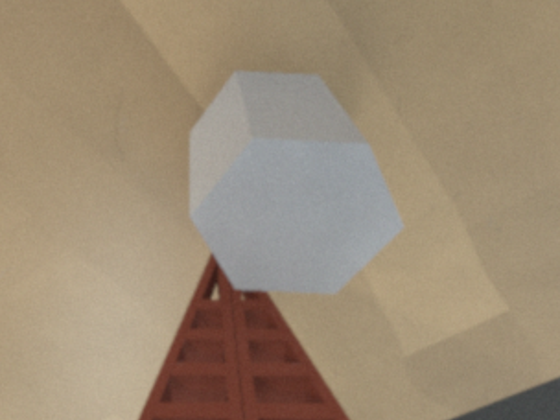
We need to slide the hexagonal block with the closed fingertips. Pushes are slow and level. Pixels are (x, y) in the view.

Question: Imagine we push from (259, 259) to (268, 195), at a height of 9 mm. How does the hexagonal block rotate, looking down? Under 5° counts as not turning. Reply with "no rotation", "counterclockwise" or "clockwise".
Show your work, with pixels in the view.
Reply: In the view, it goes mostly up.
The center of mass is at (280, 172). Projected to the push's height, it's at (274, 152).
The push's line passes through the center of mass.
Pushing up, through the center of mass, slides it with almost no turn.
Answer: no rotation
